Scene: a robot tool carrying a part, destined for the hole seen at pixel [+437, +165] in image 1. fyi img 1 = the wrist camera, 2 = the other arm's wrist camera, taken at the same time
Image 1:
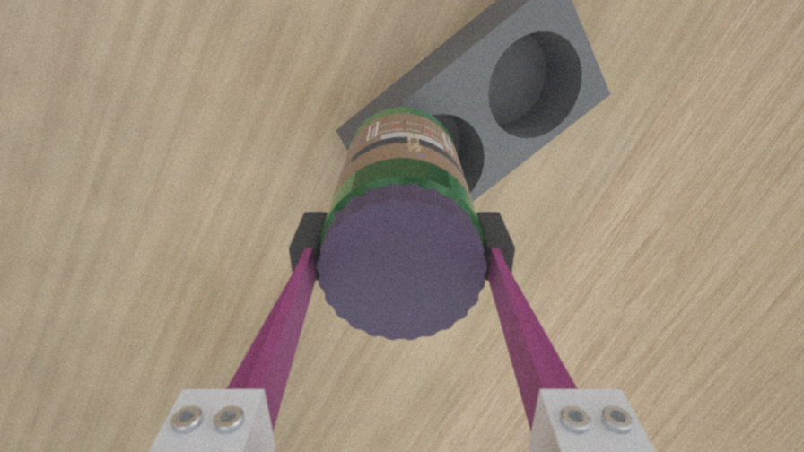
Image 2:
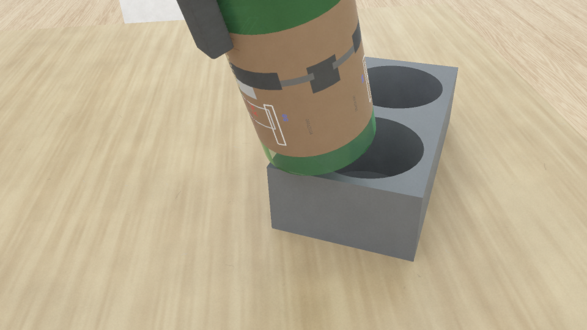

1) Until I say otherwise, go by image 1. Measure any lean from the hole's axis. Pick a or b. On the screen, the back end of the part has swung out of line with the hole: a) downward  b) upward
a
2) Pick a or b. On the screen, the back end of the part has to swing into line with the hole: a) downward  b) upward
b
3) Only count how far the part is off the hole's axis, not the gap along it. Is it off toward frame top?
Yes
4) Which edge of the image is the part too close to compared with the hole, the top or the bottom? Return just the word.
top
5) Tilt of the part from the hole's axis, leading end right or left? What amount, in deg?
Right, 15°
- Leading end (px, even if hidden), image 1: x=401, y=159
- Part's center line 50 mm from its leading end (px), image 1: x=401, y=198
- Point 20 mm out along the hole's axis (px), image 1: x=449, y=176
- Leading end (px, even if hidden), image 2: x=319, y=135
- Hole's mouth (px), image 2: x=366, y=144
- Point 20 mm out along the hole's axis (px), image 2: x=368, y=110
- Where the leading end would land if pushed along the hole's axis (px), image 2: x=319, y=152
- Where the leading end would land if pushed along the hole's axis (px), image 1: x=397, y=154
